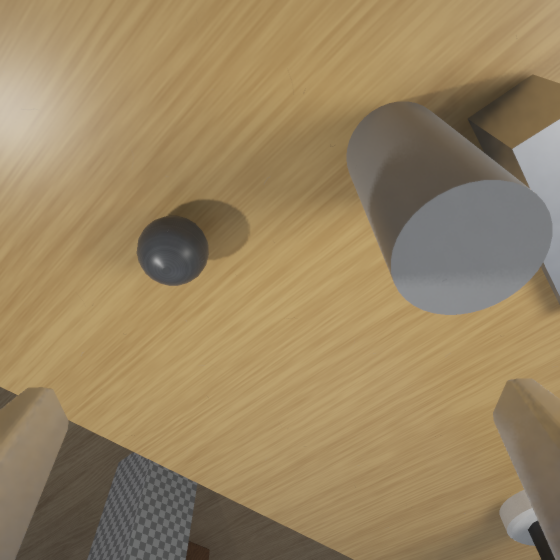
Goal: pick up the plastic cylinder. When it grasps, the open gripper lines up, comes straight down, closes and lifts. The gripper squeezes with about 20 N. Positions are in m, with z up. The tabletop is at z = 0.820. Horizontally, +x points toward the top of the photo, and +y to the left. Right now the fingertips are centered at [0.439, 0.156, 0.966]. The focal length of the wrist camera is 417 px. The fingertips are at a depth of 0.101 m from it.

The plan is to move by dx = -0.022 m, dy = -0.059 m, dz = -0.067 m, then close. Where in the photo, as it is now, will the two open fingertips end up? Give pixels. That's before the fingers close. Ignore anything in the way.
[293, 304] and [554, 300]

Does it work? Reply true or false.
false

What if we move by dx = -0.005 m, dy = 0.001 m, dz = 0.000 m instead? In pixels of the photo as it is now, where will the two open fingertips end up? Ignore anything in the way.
[62, 417] and [489, 409]

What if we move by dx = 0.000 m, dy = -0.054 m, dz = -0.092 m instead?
[280, 226] and [530, 221]

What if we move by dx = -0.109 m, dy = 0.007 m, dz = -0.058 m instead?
[160, 449] and [370, 446]
